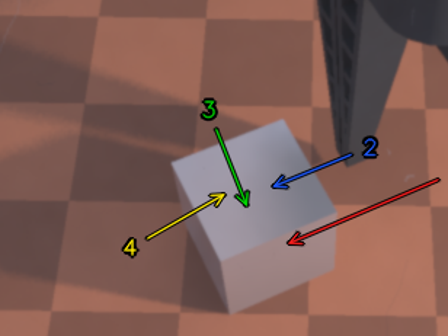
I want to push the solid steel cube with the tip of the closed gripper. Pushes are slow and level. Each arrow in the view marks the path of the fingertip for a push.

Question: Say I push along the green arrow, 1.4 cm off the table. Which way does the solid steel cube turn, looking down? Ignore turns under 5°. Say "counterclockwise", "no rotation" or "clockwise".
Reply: no rotation
